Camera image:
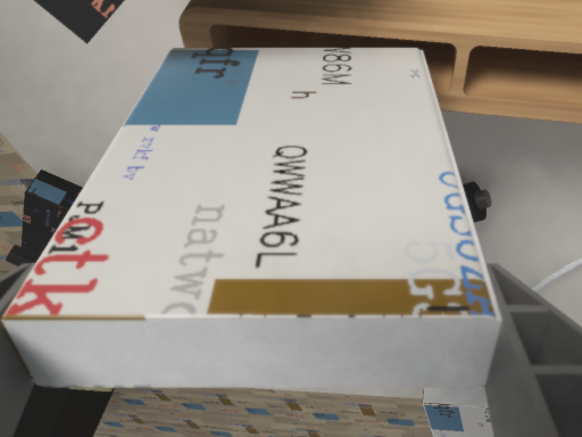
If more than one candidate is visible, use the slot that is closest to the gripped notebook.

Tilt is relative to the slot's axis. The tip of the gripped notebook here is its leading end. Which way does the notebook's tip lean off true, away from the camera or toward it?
Away

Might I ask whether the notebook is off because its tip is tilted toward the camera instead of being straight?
No

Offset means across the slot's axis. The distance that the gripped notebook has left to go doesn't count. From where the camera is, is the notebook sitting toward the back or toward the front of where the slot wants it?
back

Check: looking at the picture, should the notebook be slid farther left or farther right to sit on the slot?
Farther right

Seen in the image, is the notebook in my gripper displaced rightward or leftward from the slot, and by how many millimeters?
Leftward, 10 mm

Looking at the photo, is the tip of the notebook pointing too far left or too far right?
It's pointing too far left.
